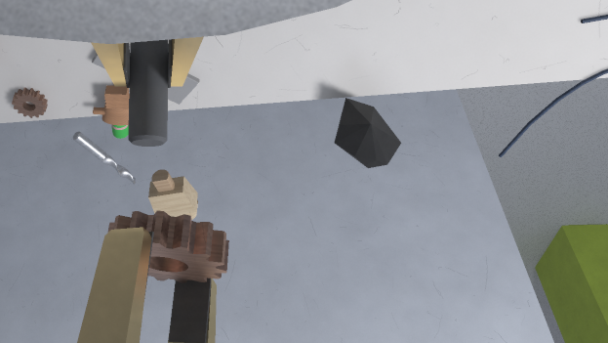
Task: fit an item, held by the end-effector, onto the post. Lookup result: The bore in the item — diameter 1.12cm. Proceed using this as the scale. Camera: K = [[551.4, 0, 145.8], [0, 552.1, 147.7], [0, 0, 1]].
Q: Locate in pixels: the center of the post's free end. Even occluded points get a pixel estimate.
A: (147, 143)
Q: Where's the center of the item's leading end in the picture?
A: (168, 234)
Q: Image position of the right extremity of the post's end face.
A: (163, 143)
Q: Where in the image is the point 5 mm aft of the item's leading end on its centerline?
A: (165, 254)
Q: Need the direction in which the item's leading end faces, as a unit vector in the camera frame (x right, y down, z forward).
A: [0.14, -0.87, 0.47]
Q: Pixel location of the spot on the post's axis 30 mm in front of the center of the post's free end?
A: (146, 258)
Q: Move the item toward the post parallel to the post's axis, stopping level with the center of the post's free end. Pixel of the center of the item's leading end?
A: (169, 136)
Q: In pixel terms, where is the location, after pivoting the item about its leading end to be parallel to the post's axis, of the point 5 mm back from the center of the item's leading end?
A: (168, 255)
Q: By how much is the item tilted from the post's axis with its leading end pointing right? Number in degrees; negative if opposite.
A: 7
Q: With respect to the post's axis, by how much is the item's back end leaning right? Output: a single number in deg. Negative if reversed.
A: -7
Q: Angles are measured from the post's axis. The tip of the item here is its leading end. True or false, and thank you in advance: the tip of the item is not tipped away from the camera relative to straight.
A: False
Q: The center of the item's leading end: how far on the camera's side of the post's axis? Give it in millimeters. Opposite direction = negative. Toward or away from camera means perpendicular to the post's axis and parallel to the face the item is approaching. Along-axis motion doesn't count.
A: 8.1
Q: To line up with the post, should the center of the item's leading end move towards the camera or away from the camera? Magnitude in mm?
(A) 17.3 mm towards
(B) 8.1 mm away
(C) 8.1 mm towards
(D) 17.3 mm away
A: B
